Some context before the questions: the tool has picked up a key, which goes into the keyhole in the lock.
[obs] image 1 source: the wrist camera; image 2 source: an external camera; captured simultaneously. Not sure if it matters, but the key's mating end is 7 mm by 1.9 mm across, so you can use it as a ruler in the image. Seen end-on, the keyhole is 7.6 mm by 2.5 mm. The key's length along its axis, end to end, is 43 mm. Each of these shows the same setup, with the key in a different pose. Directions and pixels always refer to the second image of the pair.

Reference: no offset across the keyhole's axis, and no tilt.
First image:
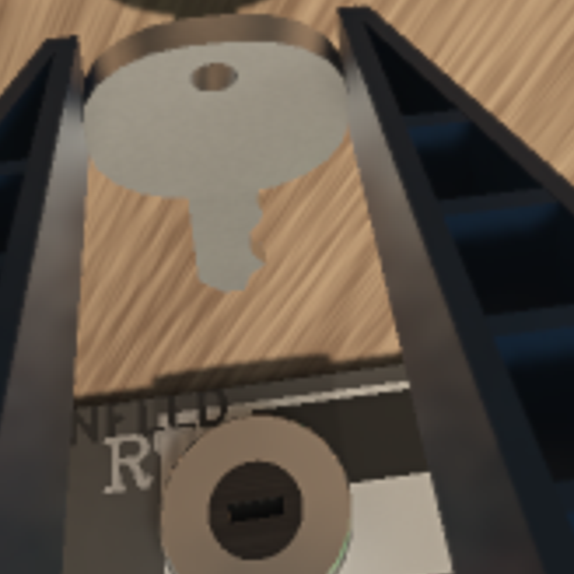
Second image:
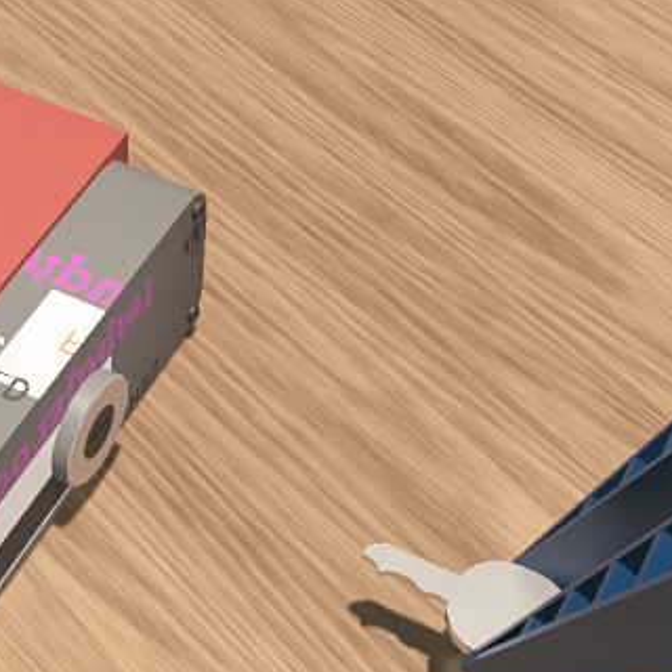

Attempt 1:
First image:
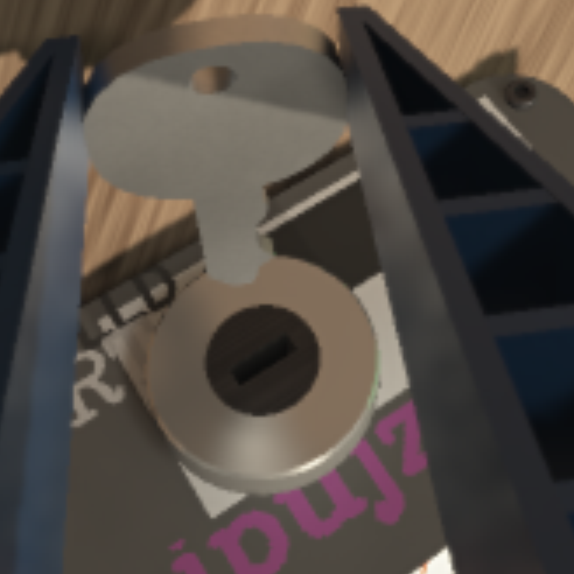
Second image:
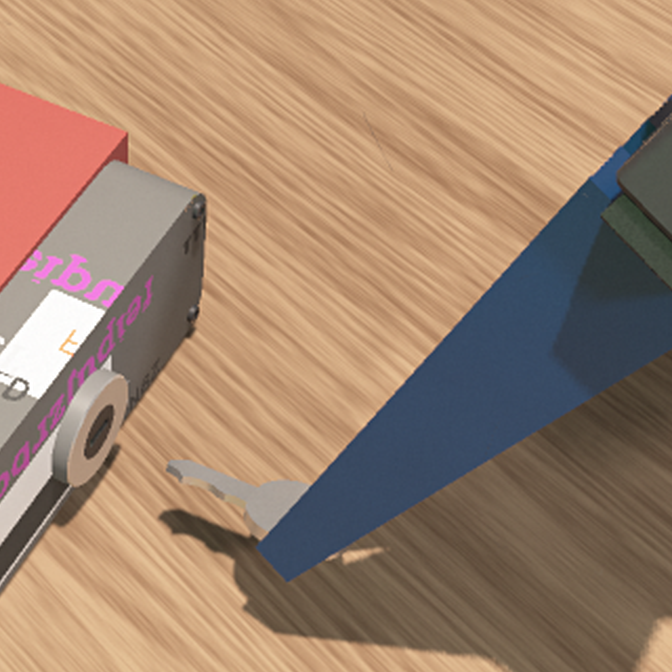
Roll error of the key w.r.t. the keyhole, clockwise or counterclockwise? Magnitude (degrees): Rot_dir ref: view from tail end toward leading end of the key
clockwise, 22°
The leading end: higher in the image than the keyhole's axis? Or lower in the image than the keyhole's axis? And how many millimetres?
lower, 0.4 mm
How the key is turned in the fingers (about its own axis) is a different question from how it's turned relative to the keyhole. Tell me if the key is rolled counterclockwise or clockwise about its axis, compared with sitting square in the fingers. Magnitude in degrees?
counterclockwise, 4°
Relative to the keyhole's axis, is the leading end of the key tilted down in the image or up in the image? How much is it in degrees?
down, 2°
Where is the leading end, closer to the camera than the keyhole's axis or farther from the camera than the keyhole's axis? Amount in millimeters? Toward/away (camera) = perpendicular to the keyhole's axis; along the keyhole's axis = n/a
farther, 1.8 mm
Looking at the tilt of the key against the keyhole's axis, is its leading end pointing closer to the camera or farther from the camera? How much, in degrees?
closer, 1°
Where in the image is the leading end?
(168, 465)
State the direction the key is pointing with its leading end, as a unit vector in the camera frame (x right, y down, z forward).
[-0.88, -0.34, 0.33]
